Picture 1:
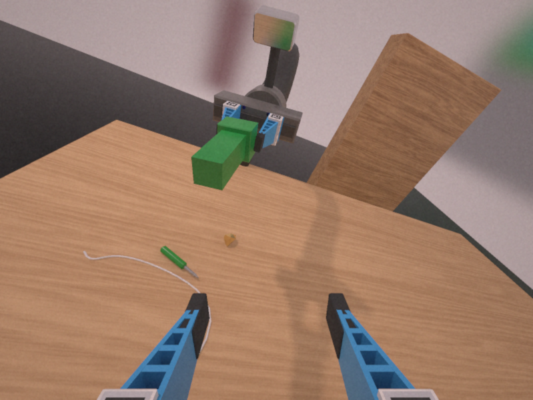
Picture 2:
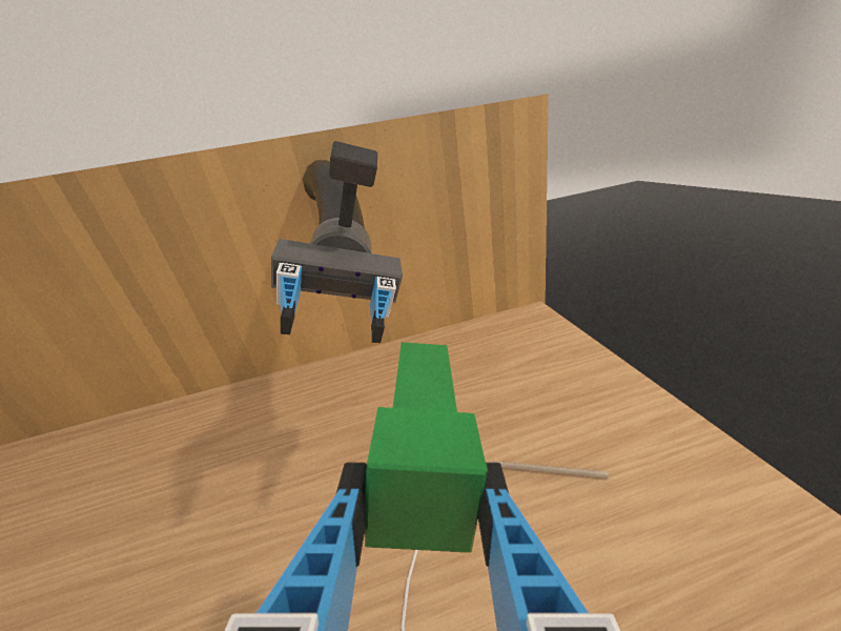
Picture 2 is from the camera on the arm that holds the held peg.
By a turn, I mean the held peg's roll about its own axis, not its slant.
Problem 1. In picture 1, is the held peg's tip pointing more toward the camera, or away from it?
Toward
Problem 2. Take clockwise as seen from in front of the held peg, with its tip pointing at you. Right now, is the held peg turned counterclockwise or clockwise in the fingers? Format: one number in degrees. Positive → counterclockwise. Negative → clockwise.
+5
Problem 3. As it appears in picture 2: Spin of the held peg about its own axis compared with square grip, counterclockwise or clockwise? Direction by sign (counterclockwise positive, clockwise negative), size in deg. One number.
-5
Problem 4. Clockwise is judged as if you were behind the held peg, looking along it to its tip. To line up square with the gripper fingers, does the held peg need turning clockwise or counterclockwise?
Counterclockwise
